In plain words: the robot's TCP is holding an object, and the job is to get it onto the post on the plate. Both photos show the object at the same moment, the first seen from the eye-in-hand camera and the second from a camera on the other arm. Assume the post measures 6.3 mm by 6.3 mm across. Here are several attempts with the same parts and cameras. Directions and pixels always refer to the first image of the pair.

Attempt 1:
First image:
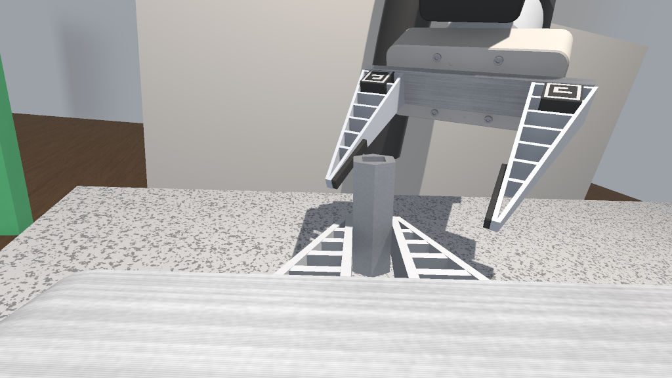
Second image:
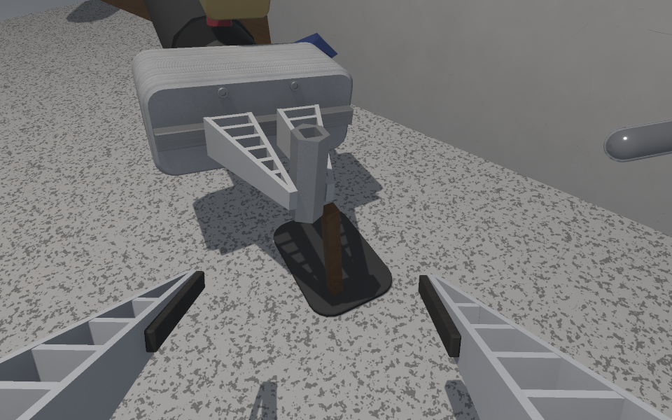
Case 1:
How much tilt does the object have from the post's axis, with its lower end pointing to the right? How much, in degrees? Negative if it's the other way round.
+8
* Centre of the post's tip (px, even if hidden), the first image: (337, 267)
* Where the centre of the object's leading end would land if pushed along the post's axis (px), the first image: (369, 271)
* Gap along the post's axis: 2 mm

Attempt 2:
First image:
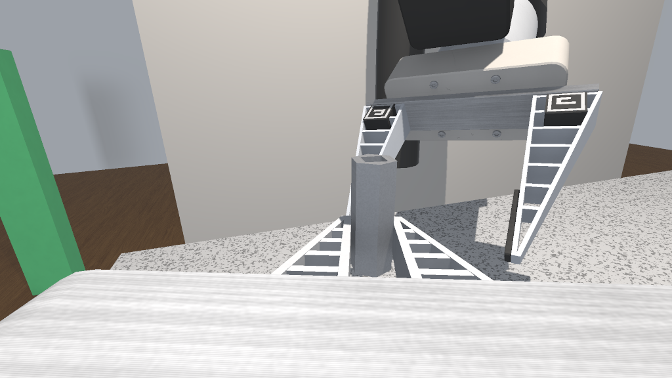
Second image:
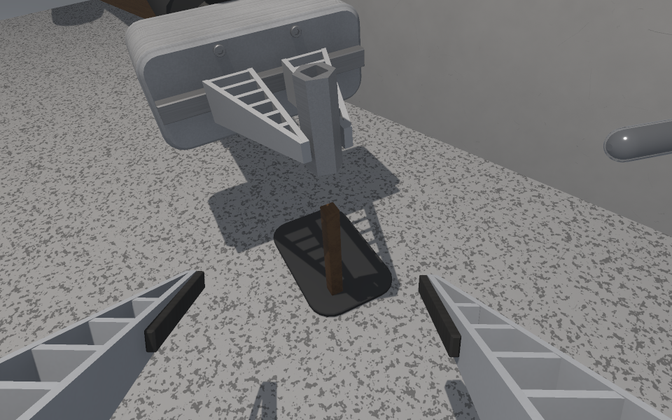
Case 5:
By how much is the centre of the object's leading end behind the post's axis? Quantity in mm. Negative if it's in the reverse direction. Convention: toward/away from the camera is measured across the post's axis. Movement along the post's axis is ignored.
+2
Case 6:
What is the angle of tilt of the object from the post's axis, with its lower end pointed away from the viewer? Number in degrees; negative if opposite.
0
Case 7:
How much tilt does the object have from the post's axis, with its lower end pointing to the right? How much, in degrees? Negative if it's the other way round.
-2
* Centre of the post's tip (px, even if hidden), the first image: (366, 327)
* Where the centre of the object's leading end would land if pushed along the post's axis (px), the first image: (371, 324)
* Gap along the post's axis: 24 mm

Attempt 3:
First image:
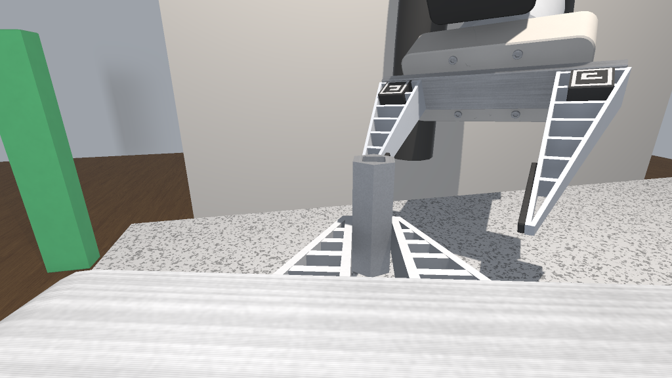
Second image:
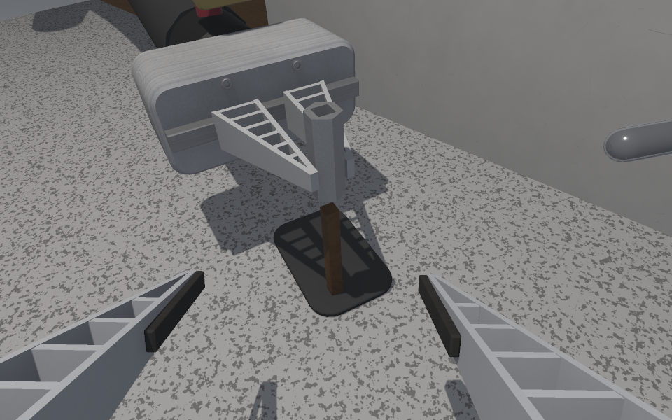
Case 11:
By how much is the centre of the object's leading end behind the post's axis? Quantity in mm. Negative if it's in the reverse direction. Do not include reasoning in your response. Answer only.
0
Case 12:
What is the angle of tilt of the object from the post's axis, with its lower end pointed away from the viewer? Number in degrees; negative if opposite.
0
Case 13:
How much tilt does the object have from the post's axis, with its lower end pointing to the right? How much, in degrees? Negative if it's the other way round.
0
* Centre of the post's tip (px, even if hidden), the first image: (369, 287)
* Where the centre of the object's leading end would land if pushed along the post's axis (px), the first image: (369, 288)
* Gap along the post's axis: 8 mm
